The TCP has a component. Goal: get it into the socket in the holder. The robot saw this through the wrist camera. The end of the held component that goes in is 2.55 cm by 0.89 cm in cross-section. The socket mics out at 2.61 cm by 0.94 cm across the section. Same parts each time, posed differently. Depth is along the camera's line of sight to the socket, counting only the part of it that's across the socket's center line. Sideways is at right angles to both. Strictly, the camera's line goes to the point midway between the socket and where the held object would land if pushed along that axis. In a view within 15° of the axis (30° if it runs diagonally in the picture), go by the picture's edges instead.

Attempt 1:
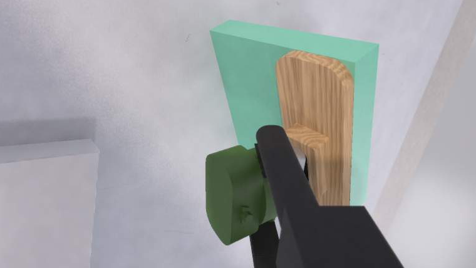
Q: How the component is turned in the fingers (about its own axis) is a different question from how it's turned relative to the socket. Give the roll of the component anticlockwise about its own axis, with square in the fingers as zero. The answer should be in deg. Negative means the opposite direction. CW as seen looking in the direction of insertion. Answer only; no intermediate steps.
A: 0
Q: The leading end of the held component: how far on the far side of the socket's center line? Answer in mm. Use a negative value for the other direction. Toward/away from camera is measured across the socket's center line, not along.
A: -3.6
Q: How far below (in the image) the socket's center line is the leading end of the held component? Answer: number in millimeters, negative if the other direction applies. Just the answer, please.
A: -0.3
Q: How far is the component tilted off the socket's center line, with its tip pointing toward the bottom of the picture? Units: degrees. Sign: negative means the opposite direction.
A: 15
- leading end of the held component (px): (296, 169)

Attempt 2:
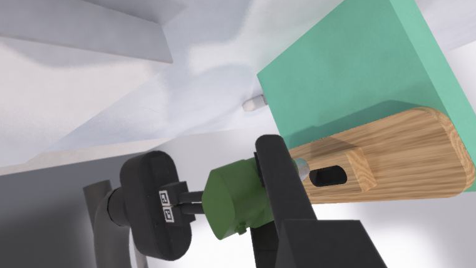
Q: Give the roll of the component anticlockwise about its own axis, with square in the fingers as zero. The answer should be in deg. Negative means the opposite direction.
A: -25
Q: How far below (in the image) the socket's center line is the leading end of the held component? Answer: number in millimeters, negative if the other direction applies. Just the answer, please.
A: -6.5
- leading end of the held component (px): (297, 174)
